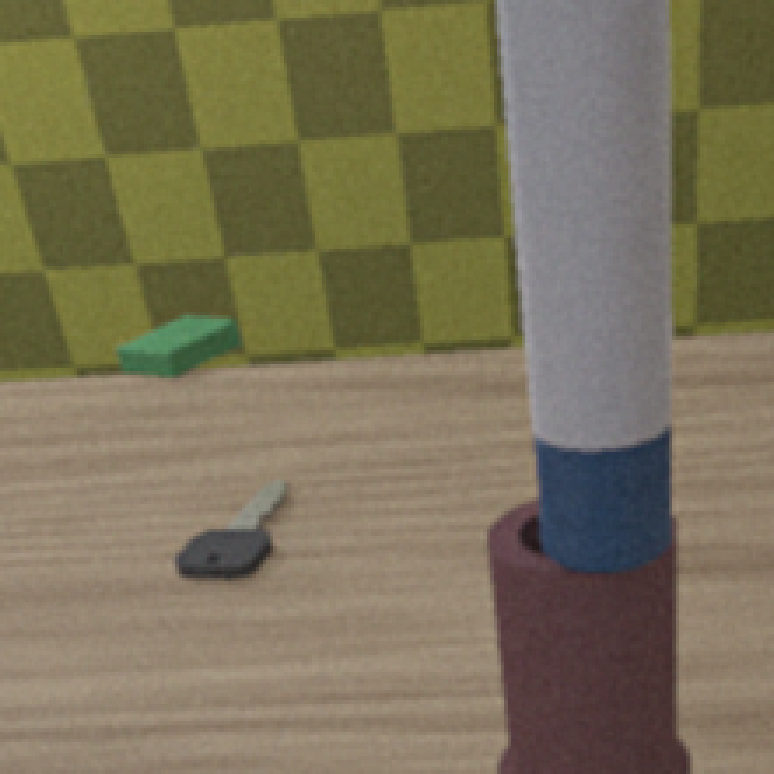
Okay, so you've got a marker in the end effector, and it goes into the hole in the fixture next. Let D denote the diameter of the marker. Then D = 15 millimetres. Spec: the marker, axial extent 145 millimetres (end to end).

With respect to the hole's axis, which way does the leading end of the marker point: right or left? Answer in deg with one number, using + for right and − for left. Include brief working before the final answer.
Leading end at (607, 548)
30 mm back along its center line: (595, 265)
If it were straight, that would be at (597, 264)
The difference has a component of 2.4 px left
At about 10.12 px/mm, that's 2.4 / 10.12 = 0.2 mm
Its rear end leans asin(0.2 / 30) = 0° that way
Final answer: 0

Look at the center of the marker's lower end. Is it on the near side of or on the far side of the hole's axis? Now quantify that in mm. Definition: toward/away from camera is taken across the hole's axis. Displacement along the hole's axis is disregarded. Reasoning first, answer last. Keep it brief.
Leading end at (607, 548), hole at (581, 530)
Gap along the axis ≈ 0.2 mm
Pushed straight in, it lands at (607, 550)
Its miss has a component of 20.9 px to the near side
Scale that way ≈ 3.74 px/mm
Offset = 20.9 / 3.74 = 5.6 mm
Final answer: 5.6 mm to the near side

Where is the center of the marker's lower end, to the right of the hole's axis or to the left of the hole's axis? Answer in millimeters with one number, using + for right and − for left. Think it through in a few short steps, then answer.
Leading end at (607, 548), hole at (581, 530)
Gap along the axis ≈ 0.2 mm
Pushed straight in, it lands at (607, 550)
Its miss has a component of 25.0 px right
Scale that way ≈ 8.53 px/mm
Offset = 25.0 / 8.53 = 2.9 mm
Final answer: 2.9
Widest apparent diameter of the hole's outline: 129 px
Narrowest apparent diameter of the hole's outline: 56 px
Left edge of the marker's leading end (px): (551, 552)
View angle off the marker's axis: 64 degrees
